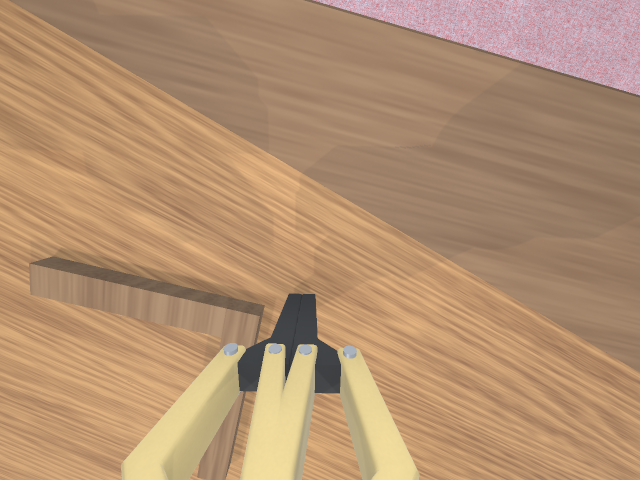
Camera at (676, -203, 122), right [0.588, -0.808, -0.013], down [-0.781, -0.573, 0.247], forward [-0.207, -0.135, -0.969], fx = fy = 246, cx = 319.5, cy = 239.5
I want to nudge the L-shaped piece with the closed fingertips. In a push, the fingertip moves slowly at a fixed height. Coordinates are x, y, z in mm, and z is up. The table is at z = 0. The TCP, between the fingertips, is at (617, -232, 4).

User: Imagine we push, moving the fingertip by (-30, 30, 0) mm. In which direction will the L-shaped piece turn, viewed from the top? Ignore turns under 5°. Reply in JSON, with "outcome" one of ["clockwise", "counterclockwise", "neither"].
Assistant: {"outcome": "counterclockwise"}

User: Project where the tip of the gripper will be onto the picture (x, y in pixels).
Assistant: (223, 314)

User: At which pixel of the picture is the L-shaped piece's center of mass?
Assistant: (190, 354)

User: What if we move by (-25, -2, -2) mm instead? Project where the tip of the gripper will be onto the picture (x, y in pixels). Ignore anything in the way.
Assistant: (278, 336)

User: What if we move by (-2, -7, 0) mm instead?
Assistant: (309, 313)

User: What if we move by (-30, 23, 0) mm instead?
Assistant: (236, 320)
